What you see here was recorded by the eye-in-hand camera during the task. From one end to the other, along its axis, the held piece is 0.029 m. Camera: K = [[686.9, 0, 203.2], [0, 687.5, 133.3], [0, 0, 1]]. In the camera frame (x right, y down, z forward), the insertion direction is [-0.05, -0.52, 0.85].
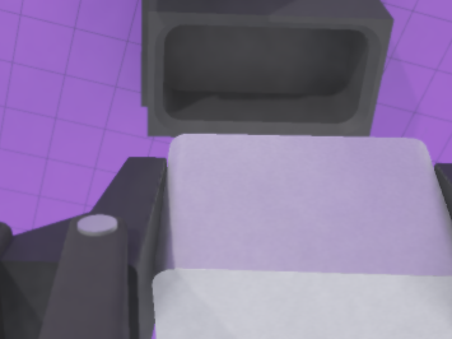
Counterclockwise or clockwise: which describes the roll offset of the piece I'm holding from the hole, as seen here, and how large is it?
Counterclockwise, 3°.
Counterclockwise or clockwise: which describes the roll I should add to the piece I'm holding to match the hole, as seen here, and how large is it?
Clockwise, 3°.
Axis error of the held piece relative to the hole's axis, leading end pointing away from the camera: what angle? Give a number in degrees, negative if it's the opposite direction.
-4
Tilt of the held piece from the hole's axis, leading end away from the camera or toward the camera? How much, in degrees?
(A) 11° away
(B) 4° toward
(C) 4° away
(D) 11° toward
B
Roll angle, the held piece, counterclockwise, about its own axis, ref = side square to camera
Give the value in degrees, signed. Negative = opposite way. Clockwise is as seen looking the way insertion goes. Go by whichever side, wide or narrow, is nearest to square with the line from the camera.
-8
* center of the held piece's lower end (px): [294, 184]
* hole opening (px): [265, 80]
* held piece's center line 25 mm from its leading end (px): [304, 299]
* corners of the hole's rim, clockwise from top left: [164, 27], [375, 34], [356, 128], [162, 124]
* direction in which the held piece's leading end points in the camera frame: [0.04, -0.61, 0.79]
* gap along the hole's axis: 39.0 mm
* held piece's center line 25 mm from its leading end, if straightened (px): [321, 287]
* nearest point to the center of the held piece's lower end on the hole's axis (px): [293, 184]
